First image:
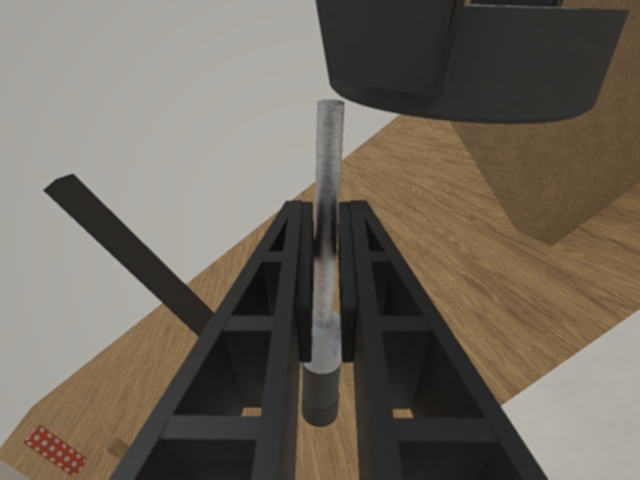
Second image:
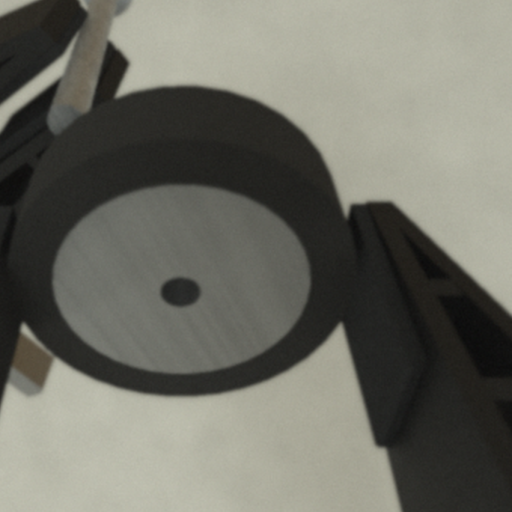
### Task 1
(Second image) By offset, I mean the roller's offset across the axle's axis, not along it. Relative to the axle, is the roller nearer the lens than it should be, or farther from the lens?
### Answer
Farther
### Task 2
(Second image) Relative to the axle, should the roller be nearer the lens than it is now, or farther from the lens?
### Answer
Nearer
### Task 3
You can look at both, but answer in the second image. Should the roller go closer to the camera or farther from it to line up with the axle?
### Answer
Closer
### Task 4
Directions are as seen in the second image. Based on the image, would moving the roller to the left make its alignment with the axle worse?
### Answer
No
